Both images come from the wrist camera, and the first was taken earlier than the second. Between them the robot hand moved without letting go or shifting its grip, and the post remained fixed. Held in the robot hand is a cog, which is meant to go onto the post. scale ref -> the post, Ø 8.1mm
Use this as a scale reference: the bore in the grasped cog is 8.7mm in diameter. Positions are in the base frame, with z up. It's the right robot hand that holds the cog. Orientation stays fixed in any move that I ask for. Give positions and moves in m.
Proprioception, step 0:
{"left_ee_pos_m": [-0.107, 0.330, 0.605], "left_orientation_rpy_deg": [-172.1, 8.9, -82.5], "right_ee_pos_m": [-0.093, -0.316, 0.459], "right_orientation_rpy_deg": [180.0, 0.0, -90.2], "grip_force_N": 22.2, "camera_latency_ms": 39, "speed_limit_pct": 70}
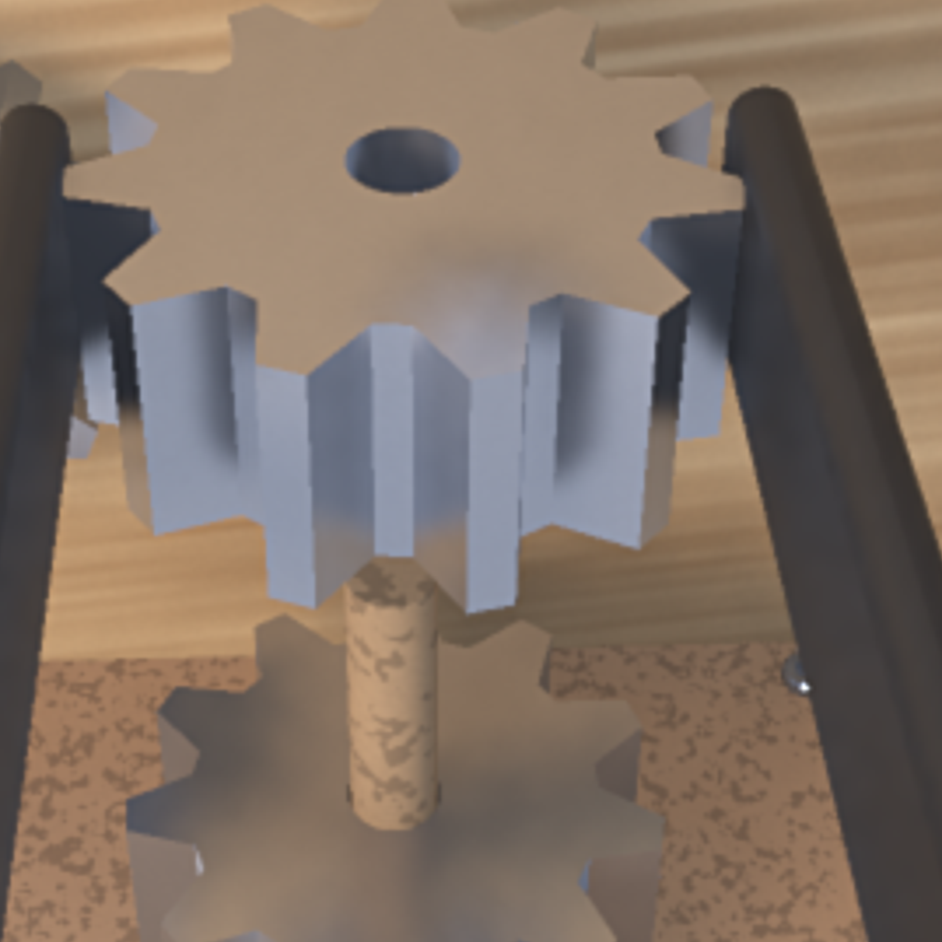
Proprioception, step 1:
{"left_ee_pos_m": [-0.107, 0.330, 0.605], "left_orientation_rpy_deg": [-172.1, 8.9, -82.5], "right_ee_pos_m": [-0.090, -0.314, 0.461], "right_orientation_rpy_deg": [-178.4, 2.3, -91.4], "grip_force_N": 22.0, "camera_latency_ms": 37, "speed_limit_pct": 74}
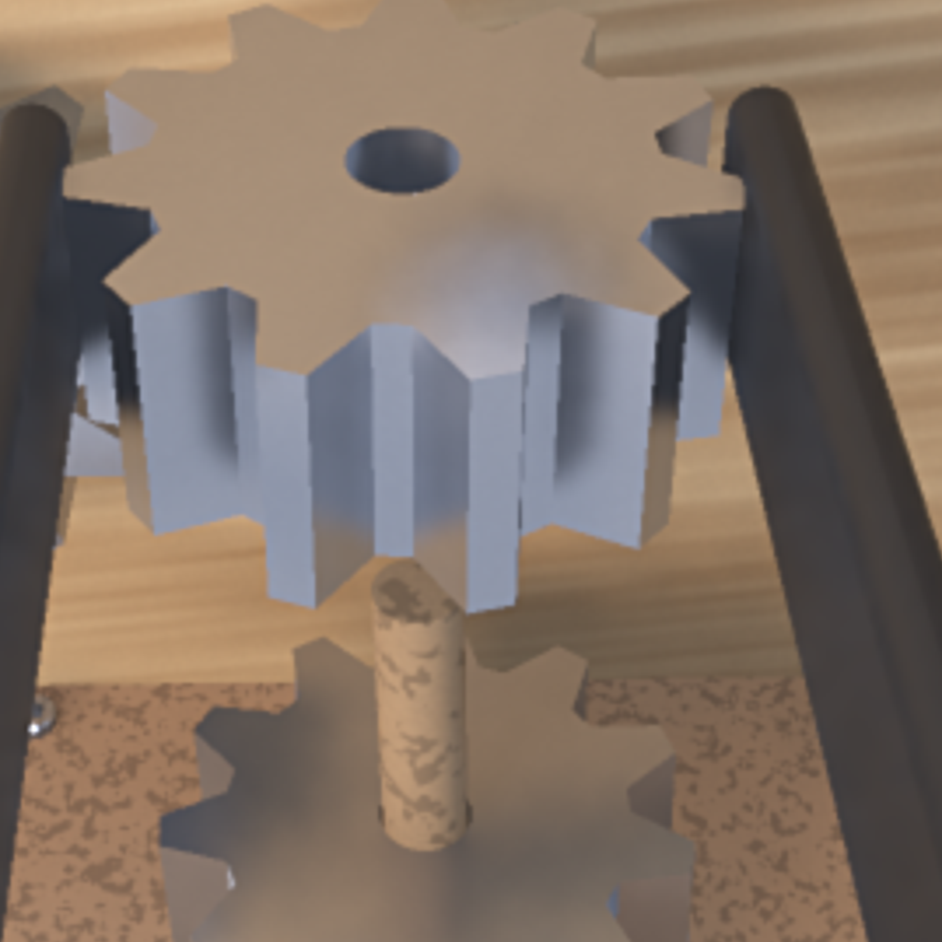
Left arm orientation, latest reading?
[-172.1, 8.9, -82.5]
